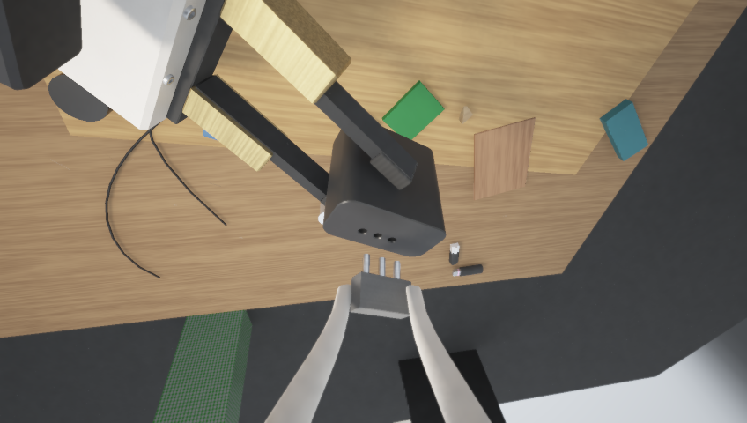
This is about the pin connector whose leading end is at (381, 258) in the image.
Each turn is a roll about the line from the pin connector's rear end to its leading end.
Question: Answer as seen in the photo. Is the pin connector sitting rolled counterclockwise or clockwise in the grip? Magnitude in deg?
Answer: 30° clockwise

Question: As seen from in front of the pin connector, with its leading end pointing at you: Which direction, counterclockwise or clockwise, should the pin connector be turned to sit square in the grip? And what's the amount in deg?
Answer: 30° clockwise

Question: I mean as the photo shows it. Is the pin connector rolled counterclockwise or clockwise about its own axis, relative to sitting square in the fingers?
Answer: Clockwise

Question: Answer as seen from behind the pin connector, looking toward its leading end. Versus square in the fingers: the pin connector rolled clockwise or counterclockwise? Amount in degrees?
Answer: 30° clockwise
